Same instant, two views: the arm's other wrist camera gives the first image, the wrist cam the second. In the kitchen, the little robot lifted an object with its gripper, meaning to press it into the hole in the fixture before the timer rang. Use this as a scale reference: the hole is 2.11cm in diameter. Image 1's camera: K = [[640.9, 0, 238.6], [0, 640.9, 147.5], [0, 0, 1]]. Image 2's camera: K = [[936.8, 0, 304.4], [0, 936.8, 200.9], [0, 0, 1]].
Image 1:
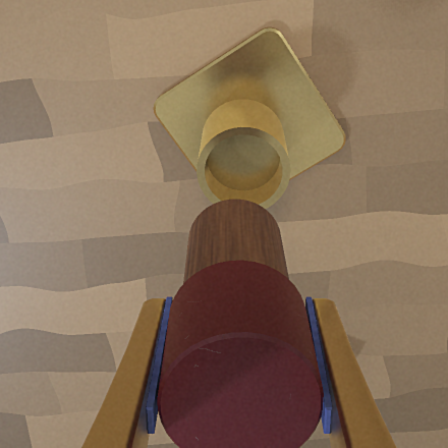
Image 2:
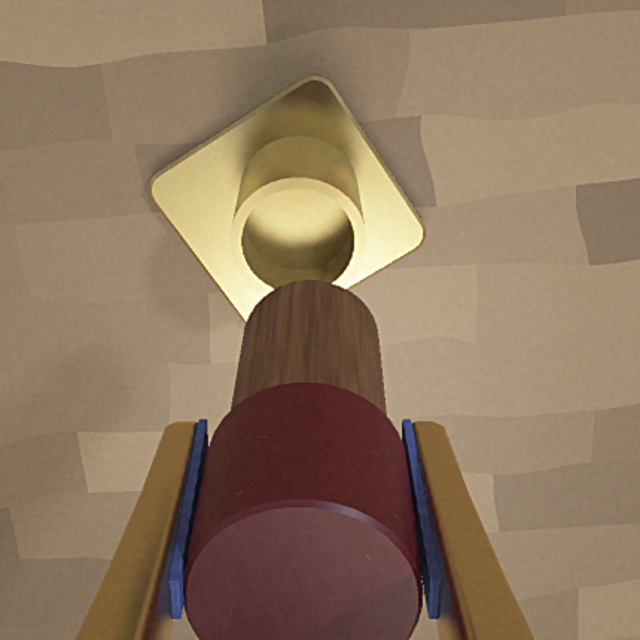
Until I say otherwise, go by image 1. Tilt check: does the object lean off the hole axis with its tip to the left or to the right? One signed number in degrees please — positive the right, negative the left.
-1
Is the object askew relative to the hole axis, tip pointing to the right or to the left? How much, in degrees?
Left, 1°
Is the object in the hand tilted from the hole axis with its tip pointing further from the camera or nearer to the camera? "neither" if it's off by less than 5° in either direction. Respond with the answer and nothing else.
neither
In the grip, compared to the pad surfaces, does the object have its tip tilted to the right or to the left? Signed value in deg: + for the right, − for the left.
-1
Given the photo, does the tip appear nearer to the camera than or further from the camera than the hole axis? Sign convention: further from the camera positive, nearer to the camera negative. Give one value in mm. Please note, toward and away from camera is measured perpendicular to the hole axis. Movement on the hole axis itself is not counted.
0.4
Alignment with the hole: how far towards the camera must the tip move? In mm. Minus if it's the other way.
0.4
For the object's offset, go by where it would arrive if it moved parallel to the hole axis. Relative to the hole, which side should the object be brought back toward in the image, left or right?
Right
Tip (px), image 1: (234, 241)
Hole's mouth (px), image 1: (243, 171)
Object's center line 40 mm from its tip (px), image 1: (239, 360)
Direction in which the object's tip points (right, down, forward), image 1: [-0.02, -0.32, 0.95]
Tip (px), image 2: (310, 341)
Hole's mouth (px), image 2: (298, 242)
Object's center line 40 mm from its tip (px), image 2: (304, 530)
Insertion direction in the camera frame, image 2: [0.00, -0.34, 0.94]
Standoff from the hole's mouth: 38.6 mm
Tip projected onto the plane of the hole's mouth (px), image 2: (309, 240)
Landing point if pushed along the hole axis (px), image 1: (235, 173)
